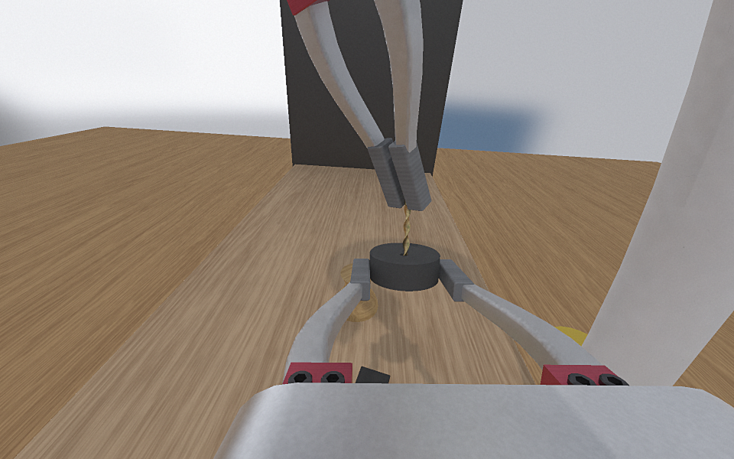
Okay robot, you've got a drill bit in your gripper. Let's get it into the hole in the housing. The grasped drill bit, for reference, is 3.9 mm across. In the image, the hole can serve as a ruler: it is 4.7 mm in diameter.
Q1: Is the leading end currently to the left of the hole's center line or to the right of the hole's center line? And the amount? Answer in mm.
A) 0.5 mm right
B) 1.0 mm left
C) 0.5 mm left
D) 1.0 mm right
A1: D
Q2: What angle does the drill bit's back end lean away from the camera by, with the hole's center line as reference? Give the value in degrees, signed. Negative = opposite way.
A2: 1.5
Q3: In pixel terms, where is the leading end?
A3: (405, 254)
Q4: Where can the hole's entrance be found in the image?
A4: (403, 254)
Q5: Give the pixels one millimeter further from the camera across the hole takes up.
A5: 0.5
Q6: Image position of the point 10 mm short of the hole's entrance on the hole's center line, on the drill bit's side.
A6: (404, 237)
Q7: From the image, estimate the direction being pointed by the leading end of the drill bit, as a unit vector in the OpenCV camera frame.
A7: [-0.02, 0.98, 0.19]
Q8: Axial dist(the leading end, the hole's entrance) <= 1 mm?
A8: yes
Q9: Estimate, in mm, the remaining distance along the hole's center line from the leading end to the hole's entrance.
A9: 0.2 mm
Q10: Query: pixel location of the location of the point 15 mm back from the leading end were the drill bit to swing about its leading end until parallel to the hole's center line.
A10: (406, 229)
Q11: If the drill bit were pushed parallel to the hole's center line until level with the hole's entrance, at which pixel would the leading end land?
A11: (405, 255)
